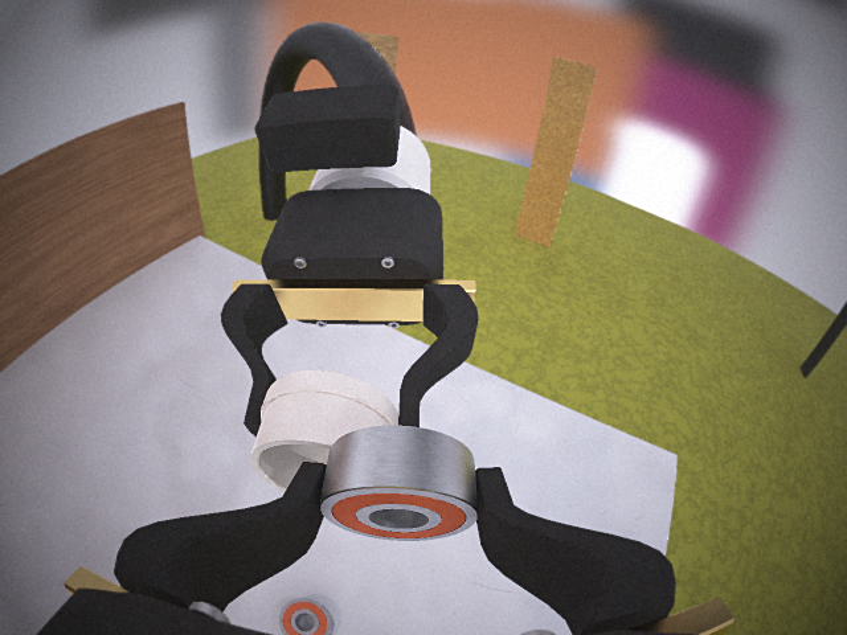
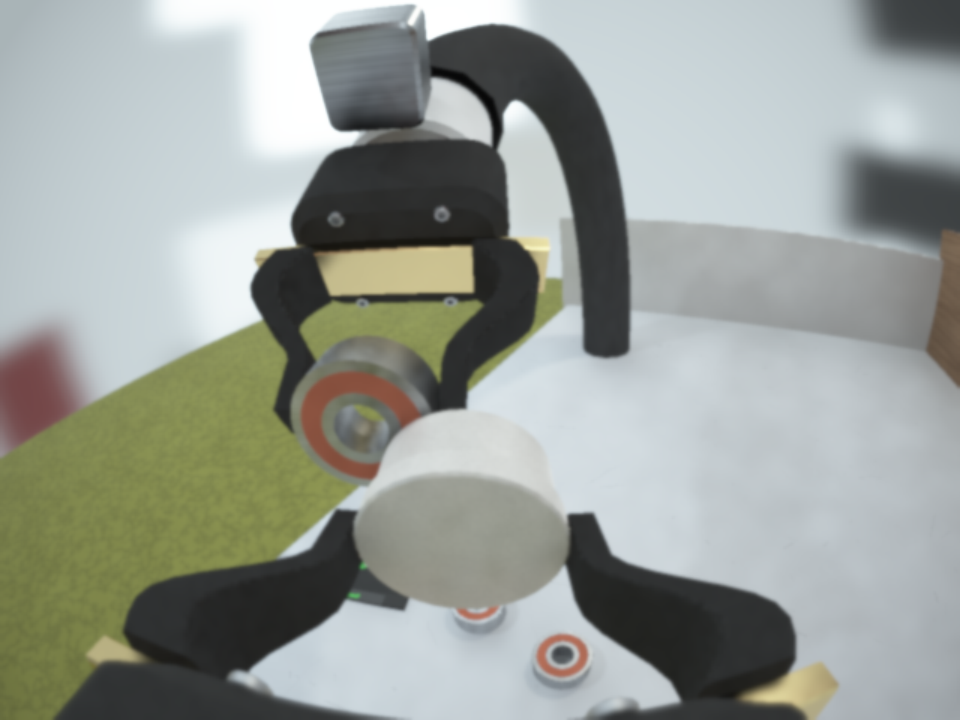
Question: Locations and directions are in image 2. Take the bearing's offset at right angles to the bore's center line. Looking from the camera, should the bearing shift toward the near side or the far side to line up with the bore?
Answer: Far side
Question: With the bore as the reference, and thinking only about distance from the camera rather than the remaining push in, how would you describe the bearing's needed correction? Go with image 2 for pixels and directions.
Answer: Further from the camera
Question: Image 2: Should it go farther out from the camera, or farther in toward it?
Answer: Farther out from the camera, 6.7 mm.
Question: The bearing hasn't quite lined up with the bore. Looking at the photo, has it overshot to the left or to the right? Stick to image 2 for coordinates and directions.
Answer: It has overshot to the left.
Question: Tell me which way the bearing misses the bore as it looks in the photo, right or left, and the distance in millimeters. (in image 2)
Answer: Left, 28.5 millimeters
